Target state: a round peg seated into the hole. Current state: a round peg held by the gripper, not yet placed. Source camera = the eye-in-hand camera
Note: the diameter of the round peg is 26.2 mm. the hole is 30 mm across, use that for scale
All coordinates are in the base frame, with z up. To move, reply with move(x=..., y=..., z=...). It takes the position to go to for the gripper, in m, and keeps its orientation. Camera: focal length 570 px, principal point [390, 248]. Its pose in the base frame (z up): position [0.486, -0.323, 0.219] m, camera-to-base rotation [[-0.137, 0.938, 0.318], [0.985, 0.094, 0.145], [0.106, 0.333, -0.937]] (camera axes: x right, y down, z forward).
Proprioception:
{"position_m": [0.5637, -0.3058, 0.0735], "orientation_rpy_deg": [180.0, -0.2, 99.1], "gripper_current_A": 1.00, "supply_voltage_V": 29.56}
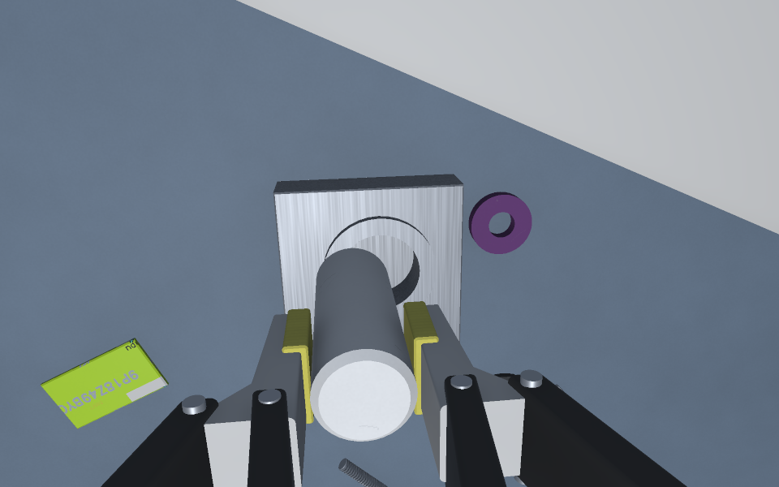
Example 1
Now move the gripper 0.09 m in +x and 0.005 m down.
move(x=0.6537, y=-0.3058, z=0.0685)
